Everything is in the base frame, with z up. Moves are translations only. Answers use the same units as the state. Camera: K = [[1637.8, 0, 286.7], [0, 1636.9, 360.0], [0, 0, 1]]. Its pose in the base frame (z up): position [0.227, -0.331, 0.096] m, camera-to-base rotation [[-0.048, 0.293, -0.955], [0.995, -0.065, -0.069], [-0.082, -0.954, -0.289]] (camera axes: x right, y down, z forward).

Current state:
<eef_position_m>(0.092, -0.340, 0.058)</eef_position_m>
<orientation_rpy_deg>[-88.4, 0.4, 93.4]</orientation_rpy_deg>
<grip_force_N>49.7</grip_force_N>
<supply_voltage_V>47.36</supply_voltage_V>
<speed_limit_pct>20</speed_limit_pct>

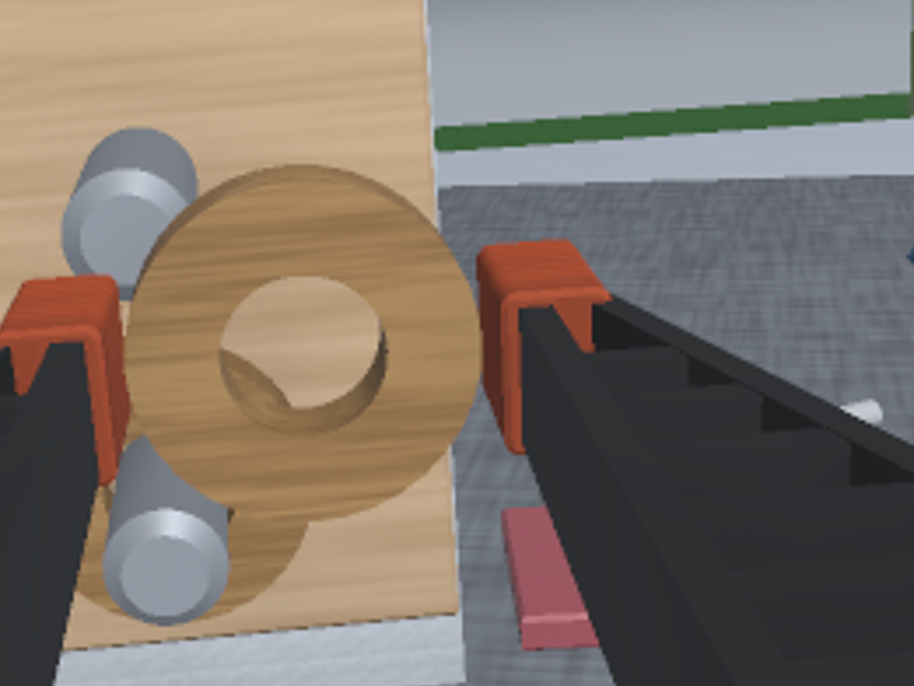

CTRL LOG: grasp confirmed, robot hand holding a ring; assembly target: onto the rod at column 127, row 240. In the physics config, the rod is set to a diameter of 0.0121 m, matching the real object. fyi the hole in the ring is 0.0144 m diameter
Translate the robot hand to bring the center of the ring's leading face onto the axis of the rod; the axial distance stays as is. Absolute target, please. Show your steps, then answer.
Now at (0.092, -0.340, 0.058)
Move by (0.001, -0.014, 0.009)
x: 0.092 + 0.001 = 0.093
y: -0.340 - 0.014 = -0.354
z: 0.058 + 0.009 = 0.067
Final answer: (0.093, -0.354, 0.067)
